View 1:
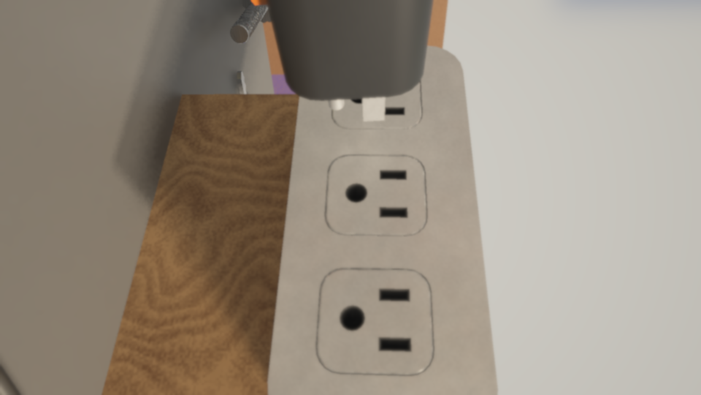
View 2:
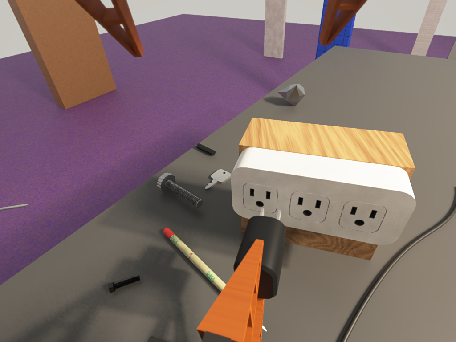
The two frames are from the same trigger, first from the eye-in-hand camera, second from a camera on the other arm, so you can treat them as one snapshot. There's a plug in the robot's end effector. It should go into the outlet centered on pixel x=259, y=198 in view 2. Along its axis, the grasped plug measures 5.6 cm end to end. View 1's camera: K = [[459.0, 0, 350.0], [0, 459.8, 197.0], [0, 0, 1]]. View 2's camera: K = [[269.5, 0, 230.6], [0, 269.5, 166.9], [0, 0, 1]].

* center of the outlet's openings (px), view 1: [376, 96]
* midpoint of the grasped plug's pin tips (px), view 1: [355, 103]
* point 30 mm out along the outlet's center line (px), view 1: [377, 24]
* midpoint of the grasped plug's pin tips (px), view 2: [271, 216]
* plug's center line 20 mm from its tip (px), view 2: [266, 236]
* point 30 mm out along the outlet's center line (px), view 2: [250, 228]
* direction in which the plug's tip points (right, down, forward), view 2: [0.29, -0.60, 0.74]
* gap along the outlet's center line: 9.6 mm
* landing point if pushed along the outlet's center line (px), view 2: [273, 207]
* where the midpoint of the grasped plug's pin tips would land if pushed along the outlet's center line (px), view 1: [356, 123]

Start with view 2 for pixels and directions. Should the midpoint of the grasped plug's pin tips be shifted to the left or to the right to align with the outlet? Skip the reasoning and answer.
left

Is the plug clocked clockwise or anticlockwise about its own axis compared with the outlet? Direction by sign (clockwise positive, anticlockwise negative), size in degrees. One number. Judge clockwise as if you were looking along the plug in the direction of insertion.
-4

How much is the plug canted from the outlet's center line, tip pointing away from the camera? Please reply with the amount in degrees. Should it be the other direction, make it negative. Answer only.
0

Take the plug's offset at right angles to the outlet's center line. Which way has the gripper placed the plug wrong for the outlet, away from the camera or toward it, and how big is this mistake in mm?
Away from the camera, 4.7 mm.

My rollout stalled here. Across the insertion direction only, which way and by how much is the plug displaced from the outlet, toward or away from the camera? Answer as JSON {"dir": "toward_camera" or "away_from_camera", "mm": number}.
{"dir": "away_from_camera", "mm": 4.7}
